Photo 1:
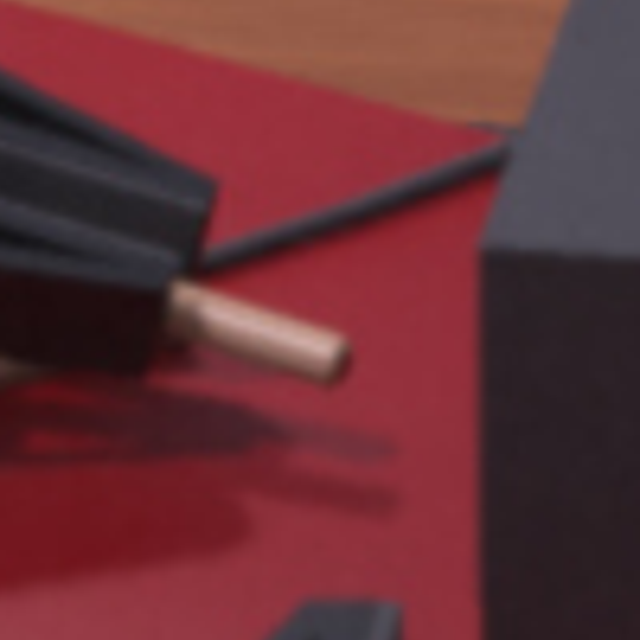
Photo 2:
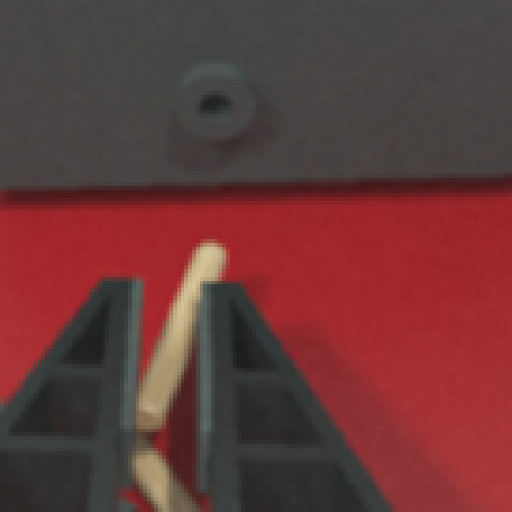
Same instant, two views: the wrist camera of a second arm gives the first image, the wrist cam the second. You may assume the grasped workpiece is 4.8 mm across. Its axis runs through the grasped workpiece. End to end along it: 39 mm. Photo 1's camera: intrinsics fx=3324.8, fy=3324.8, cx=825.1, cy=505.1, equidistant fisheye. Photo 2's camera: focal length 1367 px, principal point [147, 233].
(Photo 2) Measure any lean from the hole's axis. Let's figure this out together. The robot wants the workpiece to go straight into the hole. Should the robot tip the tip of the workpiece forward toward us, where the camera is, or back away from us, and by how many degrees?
Forward toward us, 8 degrees.
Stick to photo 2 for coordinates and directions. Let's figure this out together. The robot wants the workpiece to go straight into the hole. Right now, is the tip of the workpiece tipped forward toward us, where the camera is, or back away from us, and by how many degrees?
Back away from us, 8 degrees.
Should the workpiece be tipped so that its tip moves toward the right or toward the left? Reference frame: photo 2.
Its tip should move toward the left.
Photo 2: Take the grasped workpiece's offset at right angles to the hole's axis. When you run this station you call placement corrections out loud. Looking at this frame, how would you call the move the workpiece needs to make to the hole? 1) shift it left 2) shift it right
2
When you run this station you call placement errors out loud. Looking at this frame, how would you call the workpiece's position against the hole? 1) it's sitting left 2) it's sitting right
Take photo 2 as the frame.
1
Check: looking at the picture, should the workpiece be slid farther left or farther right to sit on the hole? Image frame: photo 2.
Farther right
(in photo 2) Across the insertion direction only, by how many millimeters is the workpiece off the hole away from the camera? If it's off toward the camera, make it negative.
+14.6 mm
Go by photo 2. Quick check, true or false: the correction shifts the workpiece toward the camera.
True
